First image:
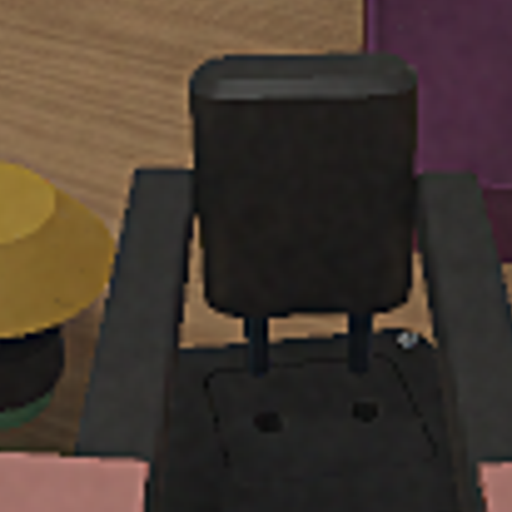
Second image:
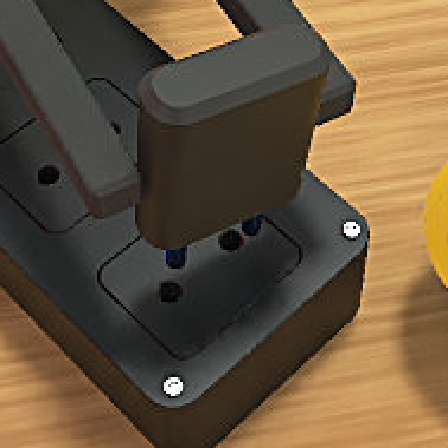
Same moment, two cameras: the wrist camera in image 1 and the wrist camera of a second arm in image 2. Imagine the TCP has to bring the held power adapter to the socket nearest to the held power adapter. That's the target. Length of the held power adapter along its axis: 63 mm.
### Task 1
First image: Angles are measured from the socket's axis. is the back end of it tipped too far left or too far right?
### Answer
left
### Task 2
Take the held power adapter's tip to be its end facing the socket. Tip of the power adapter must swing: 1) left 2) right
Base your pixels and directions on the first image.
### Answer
1
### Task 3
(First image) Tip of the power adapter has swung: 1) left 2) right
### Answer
2
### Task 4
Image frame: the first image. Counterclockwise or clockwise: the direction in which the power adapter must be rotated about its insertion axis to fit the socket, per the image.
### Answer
counterclockwise
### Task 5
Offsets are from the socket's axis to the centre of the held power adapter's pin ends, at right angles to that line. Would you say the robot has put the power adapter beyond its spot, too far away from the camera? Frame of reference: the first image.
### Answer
Yes
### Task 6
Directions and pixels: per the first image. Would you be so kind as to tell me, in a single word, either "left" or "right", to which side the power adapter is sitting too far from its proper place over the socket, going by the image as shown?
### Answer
left
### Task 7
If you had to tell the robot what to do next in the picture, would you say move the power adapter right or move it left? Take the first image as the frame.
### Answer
I'd say move it right.
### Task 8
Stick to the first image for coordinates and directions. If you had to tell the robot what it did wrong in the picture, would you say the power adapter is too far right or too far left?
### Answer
I'd say it's too far left.
